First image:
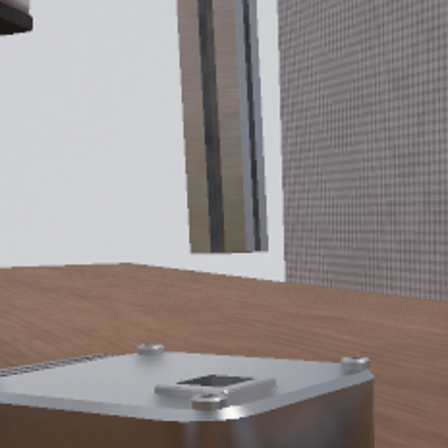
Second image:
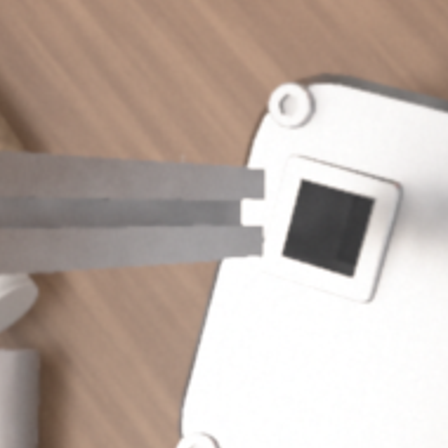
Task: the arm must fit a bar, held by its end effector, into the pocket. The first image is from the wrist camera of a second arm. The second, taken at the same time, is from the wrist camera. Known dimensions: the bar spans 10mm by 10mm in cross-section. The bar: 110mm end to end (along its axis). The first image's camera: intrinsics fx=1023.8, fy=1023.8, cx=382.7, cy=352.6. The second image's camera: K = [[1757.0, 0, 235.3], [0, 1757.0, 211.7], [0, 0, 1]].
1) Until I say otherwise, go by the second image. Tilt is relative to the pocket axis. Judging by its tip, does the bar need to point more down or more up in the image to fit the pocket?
down

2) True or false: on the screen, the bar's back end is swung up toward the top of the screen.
False

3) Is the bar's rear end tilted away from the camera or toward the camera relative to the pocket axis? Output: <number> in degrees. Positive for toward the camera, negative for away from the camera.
2.3

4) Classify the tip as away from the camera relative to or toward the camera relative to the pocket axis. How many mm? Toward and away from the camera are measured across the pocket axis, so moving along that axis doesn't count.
Away, 3.9 mm

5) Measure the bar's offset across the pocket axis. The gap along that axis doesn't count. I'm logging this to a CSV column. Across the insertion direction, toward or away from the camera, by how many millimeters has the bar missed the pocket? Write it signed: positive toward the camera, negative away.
-3.9

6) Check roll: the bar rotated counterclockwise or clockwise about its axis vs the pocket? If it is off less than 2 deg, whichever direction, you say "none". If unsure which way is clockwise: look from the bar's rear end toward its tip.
Counterclockwise

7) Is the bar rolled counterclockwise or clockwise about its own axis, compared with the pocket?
Counterclockwise
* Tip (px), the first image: [230, 252]
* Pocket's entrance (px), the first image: [216, 380]
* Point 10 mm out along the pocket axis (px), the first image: [214, 323]
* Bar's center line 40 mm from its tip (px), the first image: [217, 10]
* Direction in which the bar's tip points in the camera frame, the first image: [0.04, 1.00, 0.08]
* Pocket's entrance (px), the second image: [327, 228]
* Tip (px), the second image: [224, 212]
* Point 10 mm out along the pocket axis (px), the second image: [296, 225]
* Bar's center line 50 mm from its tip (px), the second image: [3, 212]
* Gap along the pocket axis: 22.2 mm
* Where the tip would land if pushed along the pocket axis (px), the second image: [298, 220]
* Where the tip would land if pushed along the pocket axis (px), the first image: [234, 382]

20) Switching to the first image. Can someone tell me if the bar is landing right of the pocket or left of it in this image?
It's landing right of it.

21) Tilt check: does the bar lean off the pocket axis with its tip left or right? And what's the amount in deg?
Right, 1.0 deg
